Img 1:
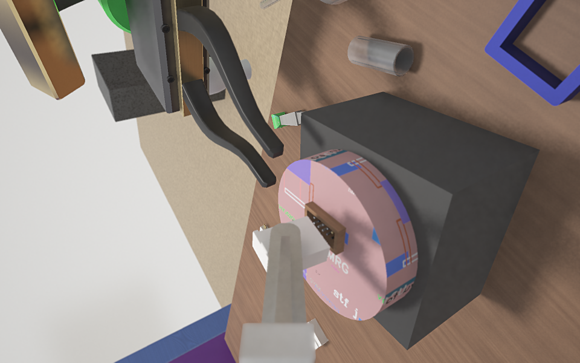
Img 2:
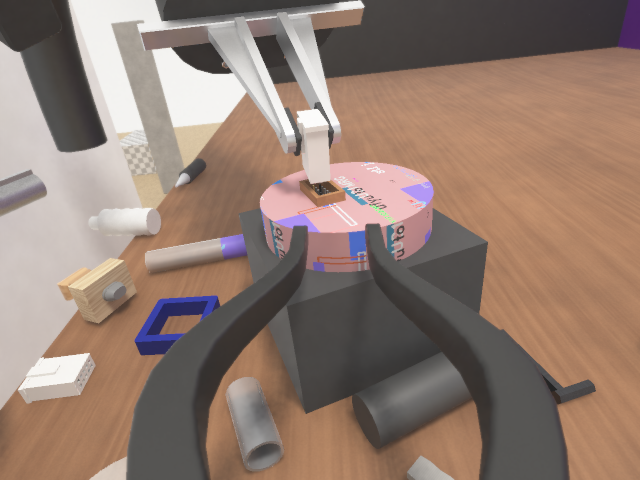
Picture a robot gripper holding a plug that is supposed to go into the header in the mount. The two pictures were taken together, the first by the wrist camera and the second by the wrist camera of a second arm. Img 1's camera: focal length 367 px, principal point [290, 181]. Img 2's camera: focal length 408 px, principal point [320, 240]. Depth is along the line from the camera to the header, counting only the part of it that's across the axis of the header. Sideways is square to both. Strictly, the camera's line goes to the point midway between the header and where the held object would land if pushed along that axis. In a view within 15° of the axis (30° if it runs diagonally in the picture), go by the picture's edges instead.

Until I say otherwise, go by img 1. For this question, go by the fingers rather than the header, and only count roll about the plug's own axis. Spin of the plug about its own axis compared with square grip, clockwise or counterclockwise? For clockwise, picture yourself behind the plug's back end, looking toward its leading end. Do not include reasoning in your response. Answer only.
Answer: clockwise

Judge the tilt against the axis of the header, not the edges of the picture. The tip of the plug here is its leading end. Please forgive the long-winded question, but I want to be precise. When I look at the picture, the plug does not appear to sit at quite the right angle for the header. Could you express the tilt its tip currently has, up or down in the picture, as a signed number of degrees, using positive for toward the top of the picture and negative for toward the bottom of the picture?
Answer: -5°

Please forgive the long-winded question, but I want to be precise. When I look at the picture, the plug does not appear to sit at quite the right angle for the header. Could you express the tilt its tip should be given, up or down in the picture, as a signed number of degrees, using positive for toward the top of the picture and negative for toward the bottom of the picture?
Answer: +5°

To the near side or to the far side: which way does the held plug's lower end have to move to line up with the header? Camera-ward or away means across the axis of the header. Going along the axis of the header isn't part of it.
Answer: far side

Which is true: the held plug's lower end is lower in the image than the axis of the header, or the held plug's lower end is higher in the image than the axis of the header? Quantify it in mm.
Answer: lower, 3 mm

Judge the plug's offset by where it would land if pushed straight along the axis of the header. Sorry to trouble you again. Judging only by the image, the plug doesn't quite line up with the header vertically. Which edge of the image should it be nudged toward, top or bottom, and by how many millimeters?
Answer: Top, 3 mm

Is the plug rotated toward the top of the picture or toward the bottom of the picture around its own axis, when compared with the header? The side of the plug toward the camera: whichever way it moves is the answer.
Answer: down

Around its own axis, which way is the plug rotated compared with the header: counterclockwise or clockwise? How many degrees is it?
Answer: clockwise, 10°

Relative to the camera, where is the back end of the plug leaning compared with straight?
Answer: Away from the camera

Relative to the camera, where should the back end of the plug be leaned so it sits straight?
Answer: Toward the camera
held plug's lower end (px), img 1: [317, 237]
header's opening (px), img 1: [319, 229]
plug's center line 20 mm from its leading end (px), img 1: [273, 253]
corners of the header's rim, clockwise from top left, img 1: [307, 209], [334, 232], [333, 249], [306, 225]
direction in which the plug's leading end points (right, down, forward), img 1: [0.88, -0.24, 0.40]
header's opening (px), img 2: [321, 185]
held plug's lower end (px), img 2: [316, 173]
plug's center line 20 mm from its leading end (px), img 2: [312, 128]
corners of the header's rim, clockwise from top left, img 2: [304, 181], [322, 177], [339, 190], [319, 195]
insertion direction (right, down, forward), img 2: [0.10, 0.86, 0.49]
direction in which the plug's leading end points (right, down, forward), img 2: [0.07, 0.81, 0.58]
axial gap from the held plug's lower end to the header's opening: 4 mm
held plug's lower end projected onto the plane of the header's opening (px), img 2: [317, 183]
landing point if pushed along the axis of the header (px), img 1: [325, 233]
